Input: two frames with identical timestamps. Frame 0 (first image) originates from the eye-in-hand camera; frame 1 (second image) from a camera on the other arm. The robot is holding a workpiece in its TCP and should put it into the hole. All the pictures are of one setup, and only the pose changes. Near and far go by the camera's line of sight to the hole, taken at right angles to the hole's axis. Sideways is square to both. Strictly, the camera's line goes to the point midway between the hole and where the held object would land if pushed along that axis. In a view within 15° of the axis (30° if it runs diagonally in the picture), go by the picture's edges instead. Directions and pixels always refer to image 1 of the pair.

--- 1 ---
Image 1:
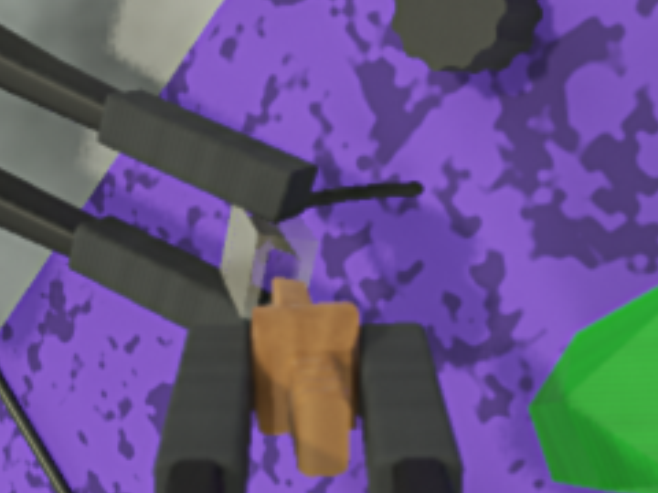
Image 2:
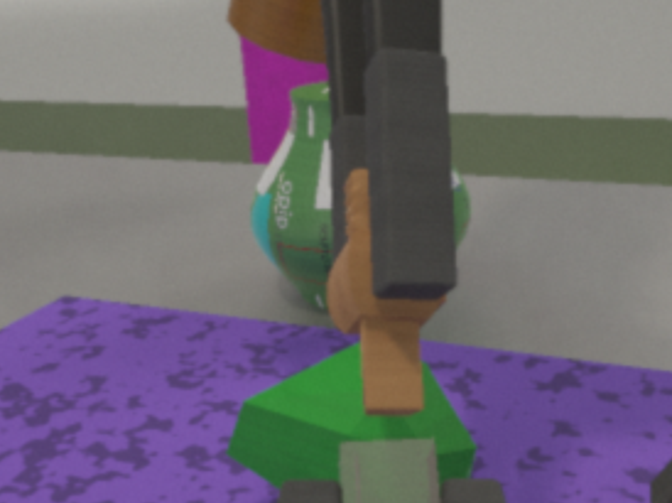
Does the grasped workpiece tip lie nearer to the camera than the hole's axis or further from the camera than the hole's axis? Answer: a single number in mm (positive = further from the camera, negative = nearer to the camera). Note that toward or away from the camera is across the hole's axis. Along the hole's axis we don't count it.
1.6

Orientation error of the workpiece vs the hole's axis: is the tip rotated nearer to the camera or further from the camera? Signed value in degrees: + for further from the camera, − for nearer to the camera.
4

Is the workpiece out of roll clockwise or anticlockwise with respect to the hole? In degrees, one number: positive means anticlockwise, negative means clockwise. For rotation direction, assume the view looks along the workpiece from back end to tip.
13

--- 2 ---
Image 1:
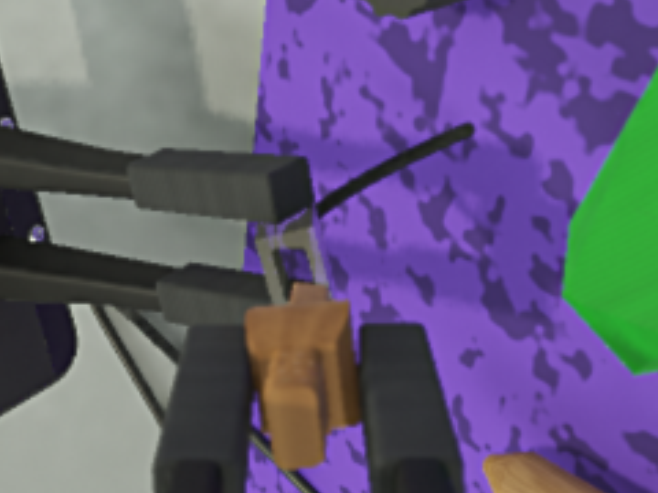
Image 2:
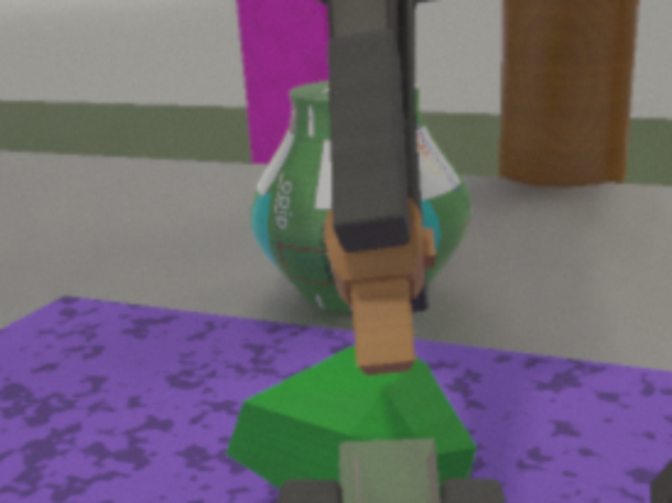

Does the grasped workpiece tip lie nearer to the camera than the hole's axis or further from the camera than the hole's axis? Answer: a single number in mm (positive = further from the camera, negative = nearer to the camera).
1.0

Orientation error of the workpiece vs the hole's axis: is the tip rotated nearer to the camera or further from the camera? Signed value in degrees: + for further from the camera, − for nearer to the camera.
0

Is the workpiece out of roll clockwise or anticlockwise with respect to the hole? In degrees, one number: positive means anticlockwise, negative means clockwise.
-8
